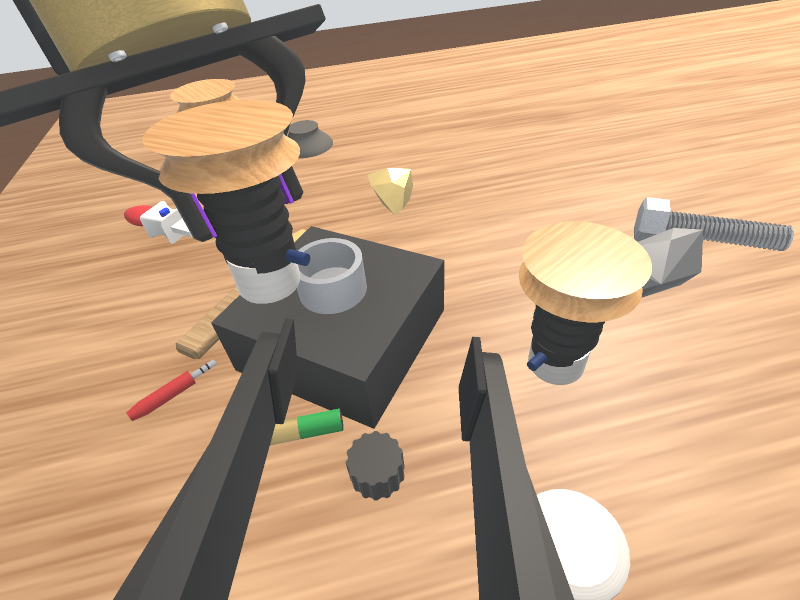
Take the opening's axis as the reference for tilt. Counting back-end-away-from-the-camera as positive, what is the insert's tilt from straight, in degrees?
2 degrees
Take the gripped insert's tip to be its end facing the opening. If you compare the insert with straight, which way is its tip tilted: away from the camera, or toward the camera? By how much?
Toward the camera, 2 degrees
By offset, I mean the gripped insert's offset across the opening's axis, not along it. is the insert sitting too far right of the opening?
no
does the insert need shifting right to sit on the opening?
yes
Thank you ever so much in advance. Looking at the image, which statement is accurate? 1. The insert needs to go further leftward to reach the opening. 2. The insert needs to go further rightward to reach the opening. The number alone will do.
2
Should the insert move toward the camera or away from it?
away
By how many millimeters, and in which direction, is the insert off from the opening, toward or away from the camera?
11 mm toward the camera
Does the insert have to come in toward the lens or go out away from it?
out
